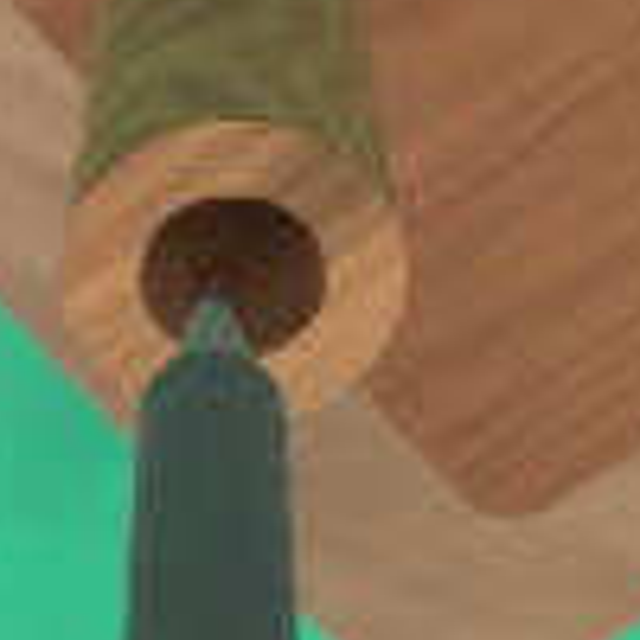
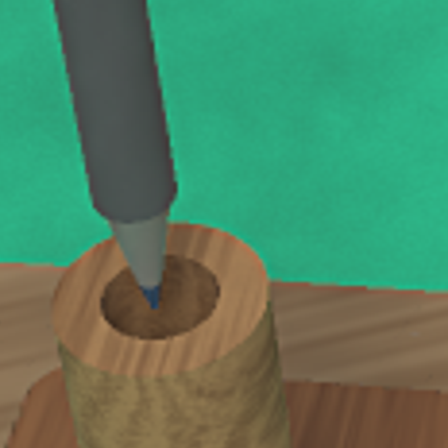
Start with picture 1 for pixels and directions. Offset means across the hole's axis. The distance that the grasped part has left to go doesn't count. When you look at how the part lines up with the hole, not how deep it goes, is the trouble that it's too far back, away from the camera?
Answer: Yes
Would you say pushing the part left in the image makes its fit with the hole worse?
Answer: Yes
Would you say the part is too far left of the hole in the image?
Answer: Yes
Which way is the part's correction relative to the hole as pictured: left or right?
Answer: Right
